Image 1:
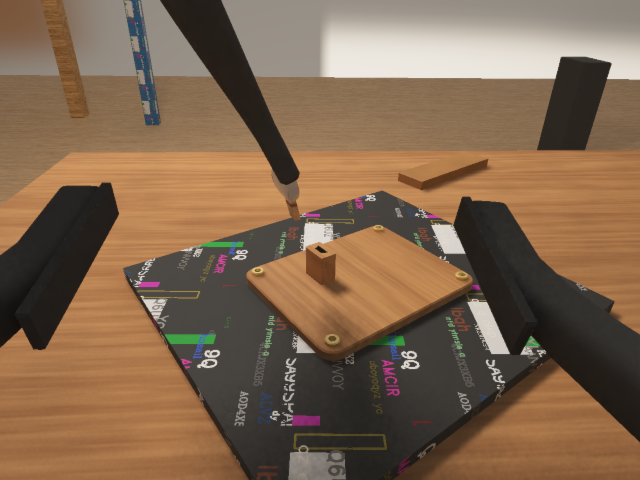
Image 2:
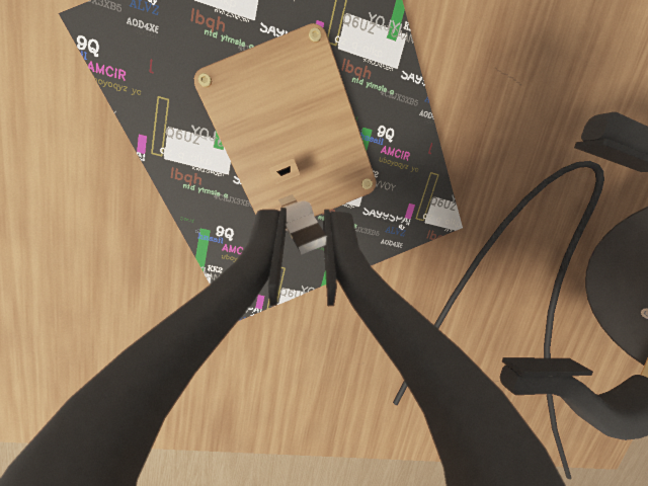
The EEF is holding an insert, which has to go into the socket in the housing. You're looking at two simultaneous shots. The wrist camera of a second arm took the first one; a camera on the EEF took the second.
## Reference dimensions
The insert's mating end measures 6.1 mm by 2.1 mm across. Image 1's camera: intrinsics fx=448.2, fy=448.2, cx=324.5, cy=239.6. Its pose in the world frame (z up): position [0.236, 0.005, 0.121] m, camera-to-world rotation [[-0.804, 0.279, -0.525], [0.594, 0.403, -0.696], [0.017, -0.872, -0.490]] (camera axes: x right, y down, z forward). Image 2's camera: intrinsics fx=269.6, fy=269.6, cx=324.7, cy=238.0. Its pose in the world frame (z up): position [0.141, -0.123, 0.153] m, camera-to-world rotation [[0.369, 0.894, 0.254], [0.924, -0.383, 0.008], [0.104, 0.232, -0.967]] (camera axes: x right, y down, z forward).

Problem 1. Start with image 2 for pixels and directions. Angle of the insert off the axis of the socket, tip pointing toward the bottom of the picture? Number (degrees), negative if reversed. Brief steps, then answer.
Tip at [286, 199]
30 mm back along its center line: [304, 230]
If it were straight, that would be at [282, 208]
The difference has a component of 23.2 px toward the bottom of the picture
At about 3.22 px/mm, that's 23.2 / 3.22 = 7.2 mm
Its rear end leans asin(7.2 / 30) = 14° that way, so its tip points toward the top of the picture
So: -14
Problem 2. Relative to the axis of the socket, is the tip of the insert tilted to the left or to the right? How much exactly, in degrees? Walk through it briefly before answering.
Tip at [286, 199]
30 mm back along its center line: [304, 230]
If it were straight, that would be at [282, 208]
The difference has a component of 21.6 px to the right
At about 3.28 px/mm, that's 21.6 / 3.28 = 6.6 mm
Its rear end leans asin(6.6 / 30) = 13° that way, so its tip points to the left
So: 13° left
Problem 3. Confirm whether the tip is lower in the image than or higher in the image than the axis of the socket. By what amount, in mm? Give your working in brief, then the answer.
Tip at [286, 199], socket at [284, 171]
Gap along the axis ≈ 17.3 mm
Pushed straight in, it lands at [287, 195]
Its miss has a component of 24.4 px toward the bottom of the picture
Scale that way ≈ 2.2 px/mm
Offset = 24.4 / 2.2 = 11.1 mm
So: 11.1 mm lower
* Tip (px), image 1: [295, 217]
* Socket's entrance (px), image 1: [320, 249]
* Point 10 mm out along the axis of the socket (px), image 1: [321, 229]
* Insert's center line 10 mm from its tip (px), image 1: [289, 198]
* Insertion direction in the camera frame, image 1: [-0.02, 0.87, 0.49]
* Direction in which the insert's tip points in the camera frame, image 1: [0.16, 0.69, 0.70]
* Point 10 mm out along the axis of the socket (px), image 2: [283, 171]
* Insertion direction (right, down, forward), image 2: [-0.10, -0.23, 0.97]
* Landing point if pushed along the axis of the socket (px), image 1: [295, 254]
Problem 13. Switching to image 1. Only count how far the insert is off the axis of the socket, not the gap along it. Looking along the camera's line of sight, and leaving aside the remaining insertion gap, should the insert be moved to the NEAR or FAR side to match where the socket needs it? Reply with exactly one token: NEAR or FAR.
FAR
